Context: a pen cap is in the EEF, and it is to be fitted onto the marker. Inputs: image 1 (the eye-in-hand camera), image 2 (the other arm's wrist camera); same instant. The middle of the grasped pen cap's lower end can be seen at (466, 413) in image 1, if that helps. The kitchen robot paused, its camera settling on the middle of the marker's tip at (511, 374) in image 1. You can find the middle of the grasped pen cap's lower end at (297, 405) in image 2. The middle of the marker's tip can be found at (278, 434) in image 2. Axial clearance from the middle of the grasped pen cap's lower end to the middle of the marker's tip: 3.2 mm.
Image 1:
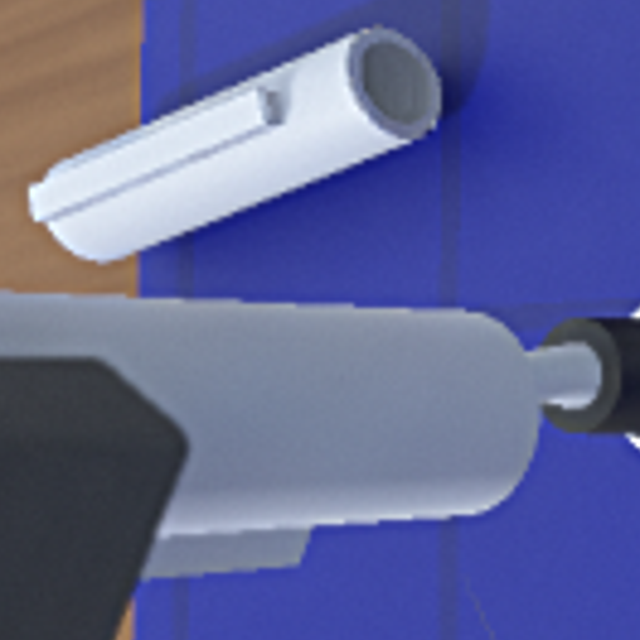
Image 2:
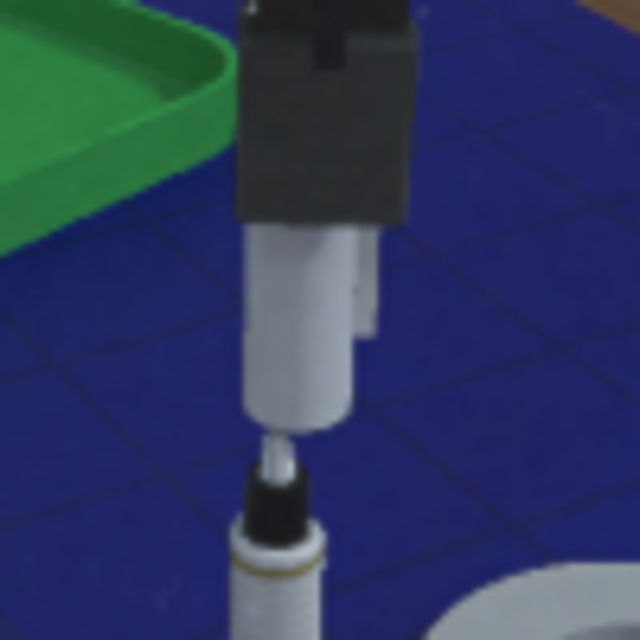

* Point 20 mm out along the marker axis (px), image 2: (280, 278)
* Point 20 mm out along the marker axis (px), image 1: (213, 368)

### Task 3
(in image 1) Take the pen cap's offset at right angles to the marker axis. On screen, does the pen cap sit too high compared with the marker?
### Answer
No
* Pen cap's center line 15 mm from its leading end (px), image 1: (243, 416)
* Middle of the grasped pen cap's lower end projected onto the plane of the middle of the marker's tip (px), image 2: (296, 429)
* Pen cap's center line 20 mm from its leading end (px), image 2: (300, 246)
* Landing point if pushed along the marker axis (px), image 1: (508, 412)
